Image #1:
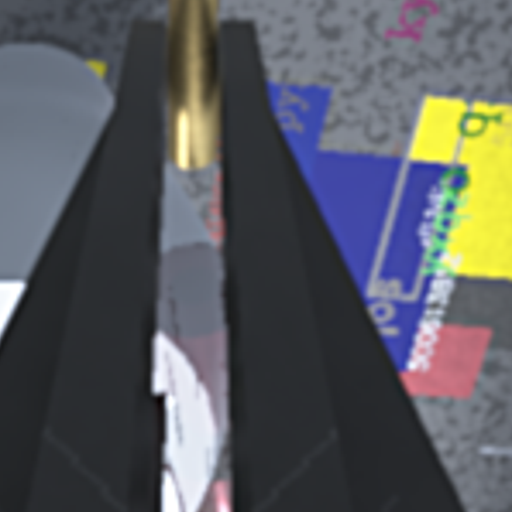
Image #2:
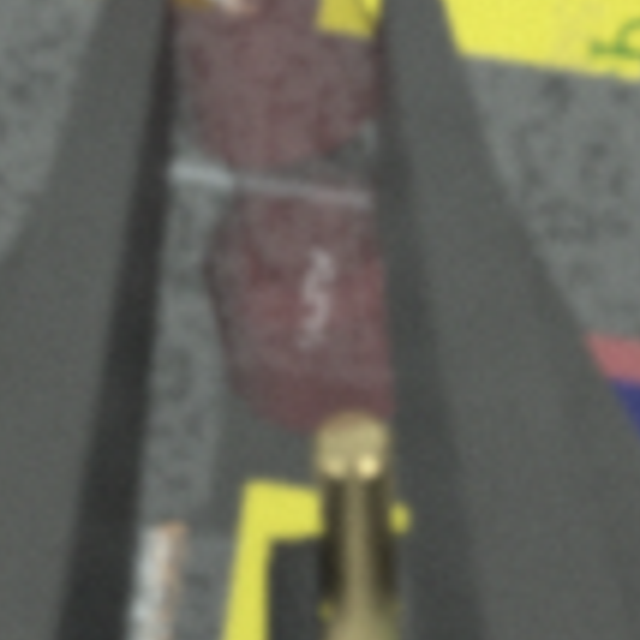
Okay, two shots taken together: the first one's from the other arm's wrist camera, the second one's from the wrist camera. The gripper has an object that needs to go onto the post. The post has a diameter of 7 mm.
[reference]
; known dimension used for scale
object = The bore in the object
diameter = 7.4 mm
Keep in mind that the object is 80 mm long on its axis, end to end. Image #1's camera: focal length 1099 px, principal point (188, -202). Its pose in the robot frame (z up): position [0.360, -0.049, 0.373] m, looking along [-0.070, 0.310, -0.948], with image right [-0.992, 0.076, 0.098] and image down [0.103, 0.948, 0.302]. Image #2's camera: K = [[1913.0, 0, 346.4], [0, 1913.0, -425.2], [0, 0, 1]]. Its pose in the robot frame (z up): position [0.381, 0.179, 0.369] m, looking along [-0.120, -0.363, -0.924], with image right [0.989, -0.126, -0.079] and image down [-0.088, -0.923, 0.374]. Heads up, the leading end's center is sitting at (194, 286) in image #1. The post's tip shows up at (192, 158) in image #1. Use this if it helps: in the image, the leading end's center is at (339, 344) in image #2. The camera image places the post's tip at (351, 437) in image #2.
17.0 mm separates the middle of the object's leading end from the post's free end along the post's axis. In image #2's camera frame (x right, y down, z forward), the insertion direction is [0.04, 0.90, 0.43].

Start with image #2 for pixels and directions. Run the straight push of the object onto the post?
Not yet. Tilt the object's rear end 7° right and 3° closer to the camera, pivoting on its leading end. Move the object 0.6 mm right and 5.1 mm farther from the camera. Then slide it straight on.
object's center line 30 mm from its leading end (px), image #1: (217, 452)
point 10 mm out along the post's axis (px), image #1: (191, 220)
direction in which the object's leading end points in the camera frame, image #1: [-0.11, -0.95, -0.28]
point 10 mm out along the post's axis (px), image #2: (346, 355)
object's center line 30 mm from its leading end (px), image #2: (273, 47)
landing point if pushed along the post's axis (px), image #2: (347, 488)
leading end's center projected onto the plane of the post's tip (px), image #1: (195, 179)
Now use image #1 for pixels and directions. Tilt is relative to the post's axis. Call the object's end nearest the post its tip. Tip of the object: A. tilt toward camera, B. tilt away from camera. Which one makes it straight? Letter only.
B
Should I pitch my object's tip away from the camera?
Yes.
